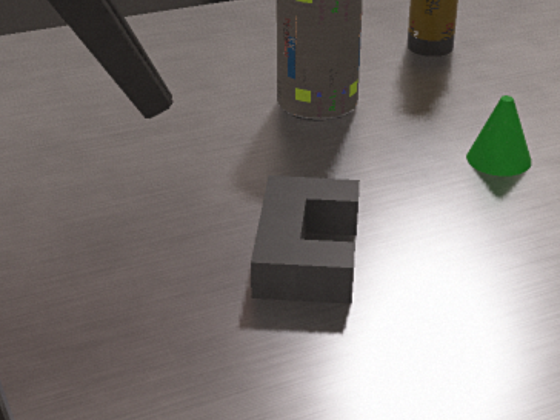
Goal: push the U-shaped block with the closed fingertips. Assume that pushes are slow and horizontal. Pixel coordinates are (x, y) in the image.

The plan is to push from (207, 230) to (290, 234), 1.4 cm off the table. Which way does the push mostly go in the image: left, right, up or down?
right

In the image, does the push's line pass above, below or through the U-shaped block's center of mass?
Through it

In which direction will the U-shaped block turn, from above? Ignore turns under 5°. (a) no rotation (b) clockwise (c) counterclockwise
a
